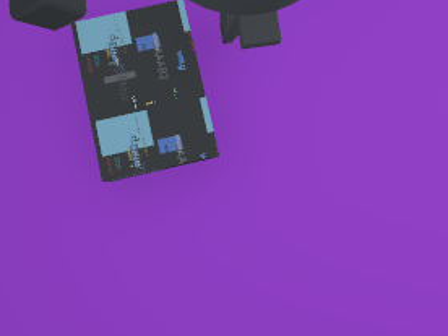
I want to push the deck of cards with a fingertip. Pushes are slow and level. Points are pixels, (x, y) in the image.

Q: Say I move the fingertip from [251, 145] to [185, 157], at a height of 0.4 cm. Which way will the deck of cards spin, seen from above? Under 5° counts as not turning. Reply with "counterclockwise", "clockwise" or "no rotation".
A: clockwise
